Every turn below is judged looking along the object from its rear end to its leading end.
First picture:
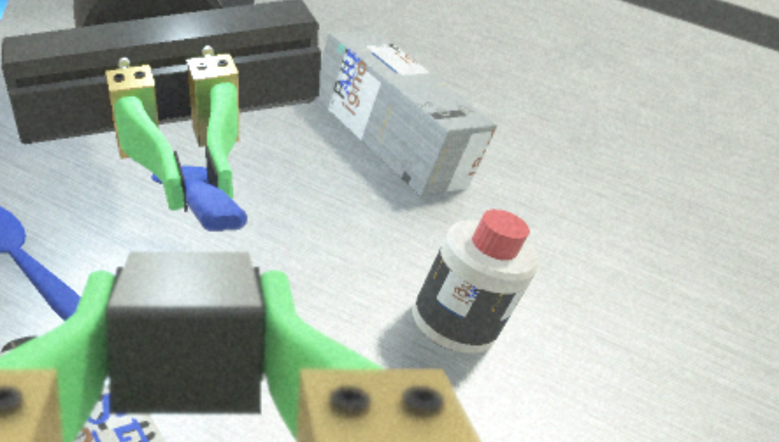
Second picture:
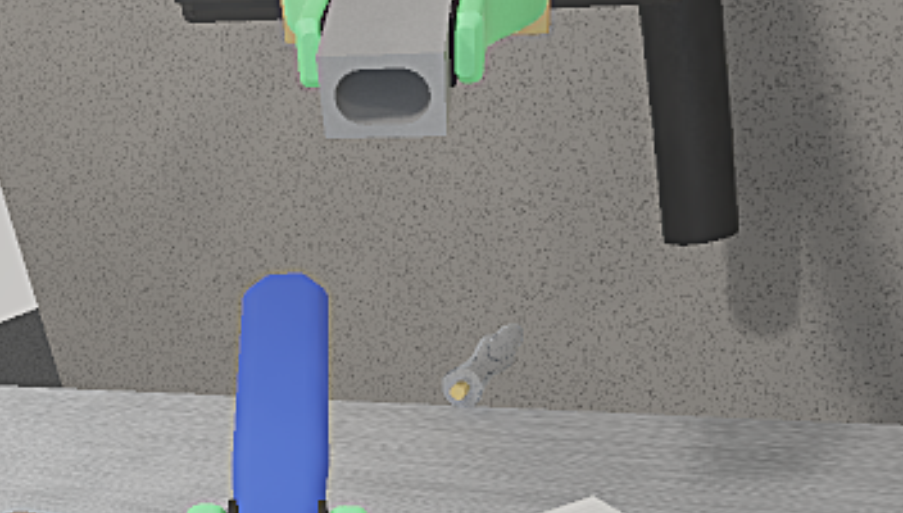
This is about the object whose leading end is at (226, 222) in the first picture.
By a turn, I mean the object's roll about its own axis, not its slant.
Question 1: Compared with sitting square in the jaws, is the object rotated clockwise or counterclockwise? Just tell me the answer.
counterclockwise

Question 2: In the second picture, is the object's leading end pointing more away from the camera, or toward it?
away
